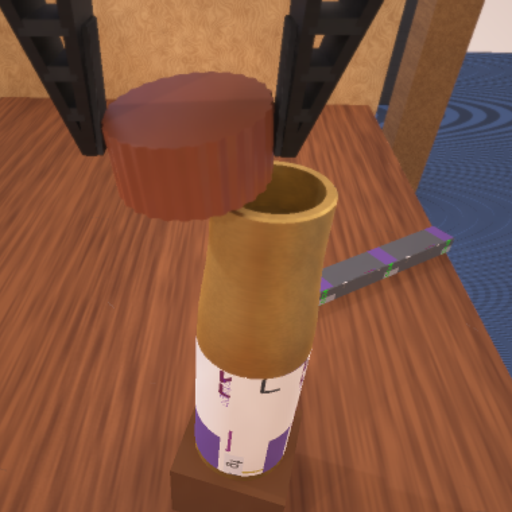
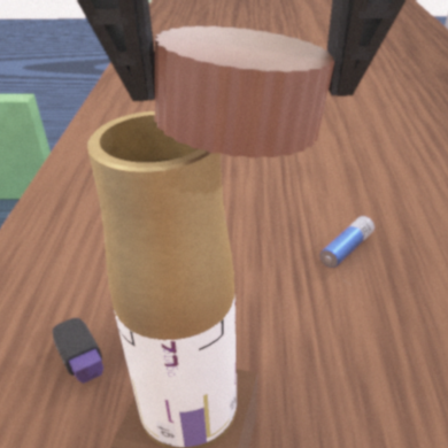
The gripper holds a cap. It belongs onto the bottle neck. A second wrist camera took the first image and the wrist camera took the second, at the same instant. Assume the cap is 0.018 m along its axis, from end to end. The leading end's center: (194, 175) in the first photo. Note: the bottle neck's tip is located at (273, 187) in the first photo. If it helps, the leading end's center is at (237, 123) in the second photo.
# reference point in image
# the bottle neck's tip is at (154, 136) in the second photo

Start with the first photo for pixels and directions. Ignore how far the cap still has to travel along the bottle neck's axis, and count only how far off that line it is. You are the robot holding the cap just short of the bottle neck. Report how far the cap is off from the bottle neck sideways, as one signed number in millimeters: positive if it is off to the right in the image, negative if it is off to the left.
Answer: -21 mm
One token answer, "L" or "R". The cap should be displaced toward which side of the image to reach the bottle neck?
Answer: R
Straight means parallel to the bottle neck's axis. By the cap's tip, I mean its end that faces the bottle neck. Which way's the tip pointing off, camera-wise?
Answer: Away from the camera.
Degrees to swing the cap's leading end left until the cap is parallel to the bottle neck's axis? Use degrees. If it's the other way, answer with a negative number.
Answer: 6
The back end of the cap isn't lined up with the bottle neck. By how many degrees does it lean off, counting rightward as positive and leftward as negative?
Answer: -6°
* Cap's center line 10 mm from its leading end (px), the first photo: (189, 139)
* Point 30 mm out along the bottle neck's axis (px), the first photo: (290, 63)
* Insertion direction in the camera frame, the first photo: [0.01, 0.72, 0.69]
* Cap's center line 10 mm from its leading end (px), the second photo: (241, 83)
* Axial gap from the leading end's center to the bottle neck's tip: 3 mm
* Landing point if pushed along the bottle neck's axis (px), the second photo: (237, 135)
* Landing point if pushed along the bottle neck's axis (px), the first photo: (194, 185)
